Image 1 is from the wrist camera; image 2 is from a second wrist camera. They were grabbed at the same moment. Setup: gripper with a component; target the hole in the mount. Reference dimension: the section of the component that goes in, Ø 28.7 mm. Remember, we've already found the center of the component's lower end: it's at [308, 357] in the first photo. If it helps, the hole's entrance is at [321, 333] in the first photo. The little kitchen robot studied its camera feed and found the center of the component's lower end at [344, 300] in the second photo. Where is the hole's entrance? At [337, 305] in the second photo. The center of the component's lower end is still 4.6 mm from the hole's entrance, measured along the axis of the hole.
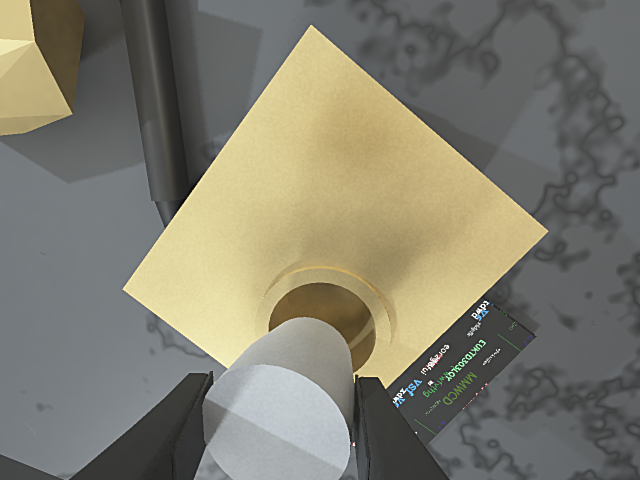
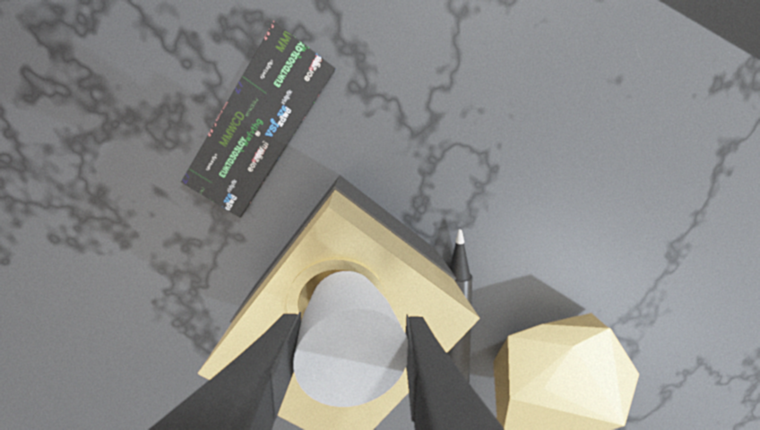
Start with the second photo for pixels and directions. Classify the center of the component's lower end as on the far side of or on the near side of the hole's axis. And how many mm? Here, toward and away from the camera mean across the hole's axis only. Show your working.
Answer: The second photo: leading end at [344, 300], hole at [337, 305]
The first photo: leading end at [308, 357], hole at [321, 333]
Let g be the gap along the axis, d the offset away from the second photo's camera, and s the offset to the right in the second photo
s ≈ 2.5 mm
In the second photo it looks -1.8 mm out along the axis: 0.53 g + 0.85 d - 0.02 s = -1.8
In the first photo it looks 6.7 mm out along the axis: 0.47 g - 0.88 d + 0.04 s = 6.7
Solving: g = 4.7 mm, d = -5.0 mm
Answer: Near side, 5.0 mm
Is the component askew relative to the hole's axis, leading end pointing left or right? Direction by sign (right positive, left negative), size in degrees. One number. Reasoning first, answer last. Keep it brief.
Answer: Leading end at [344, 300]
20 mm back along its center line: [350, 336]
If it were straight, that would be at [341, 337]
The difference has a component of 8.2 px right
At about 3.42 px/mm, that's 8.2 / 3.42 = 2.4 mm
Its tail end leans asin(2.4 / 20) = 7° that way, so its leading end points left
Answer: -7
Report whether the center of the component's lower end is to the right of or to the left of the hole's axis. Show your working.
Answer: Leading end at [344, 300], hole at [337, 305]
Gap along the axis ≈ 4.6 mm
Pushed straight in, it lands at [345, 293]
Its miss has a component of 6.8 px right
Scale that way ≈ 2.68 px/mm
Offset = 6.8 / 2.68 = 2.5 mm
Answer: Right
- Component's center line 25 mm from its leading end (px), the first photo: [279, 420]
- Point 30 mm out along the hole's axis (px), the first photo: [308, 404]
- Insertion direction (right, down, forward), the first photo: [0.09, -0.25, 0.96]
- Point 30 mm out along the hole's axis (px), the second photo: [330, 364]
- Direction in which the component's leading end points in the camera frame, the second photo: [-0.19, -0.26, 0.95]
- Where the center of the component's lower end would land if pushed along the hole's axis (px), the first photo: [310, 348]
